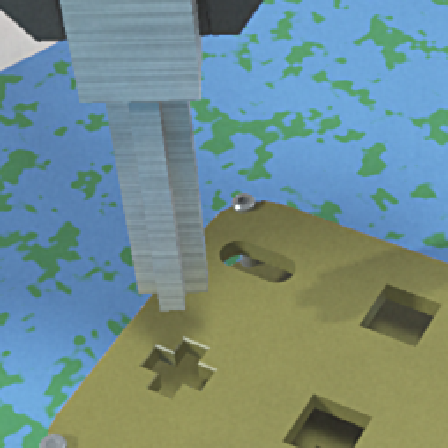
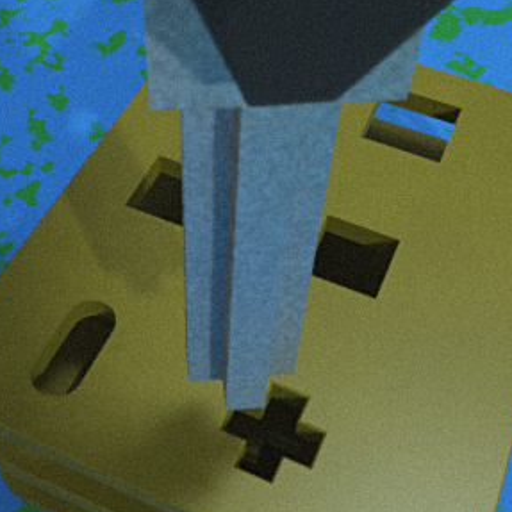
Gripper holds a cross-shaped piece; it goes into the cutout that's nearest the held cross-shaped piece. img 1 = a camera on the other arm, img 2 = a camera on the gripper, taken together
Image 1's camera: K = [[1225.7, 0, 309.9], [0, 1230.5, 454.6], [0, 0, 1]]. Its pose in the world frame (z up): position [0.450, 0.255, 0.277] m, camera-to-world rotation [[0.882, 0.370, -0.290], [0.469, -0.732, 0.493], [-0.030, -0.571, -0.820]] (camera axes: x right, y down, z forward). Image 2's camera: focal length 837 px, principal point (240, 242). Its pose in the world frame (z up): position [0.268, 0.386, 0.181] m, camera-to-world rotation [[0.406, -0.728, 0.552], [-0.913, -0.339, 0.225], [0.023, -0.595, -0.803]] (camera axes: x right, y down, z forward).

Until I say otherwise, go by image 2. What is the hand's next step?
Twist the cross-shaped piece 30° clockwise, as seen from its rear end. Move the cross-shaped piece 6.2 mm right. Then guide it straight in.
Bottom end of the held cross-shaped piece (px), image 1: (173, 283)
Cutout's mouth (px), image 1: (178, 367)
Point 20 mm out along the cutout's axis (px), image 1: (167, 312)
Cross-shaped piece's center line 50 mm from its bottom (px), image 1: (149, 113)
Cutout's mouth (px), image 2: (272, 430)
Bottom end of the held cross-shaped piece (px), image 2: (239, 361)
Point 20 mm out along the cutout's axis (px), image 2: (278, 376)
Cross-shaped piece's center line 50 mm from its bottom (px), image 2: (257, 120)
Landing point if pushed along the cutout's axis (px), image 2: (236, 425)
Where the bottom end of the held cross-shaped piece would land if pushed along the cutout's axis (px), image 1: (184, 348)

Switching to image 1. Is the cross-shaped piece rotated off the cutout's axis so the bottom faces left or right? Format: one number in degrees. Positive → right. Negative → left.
-1
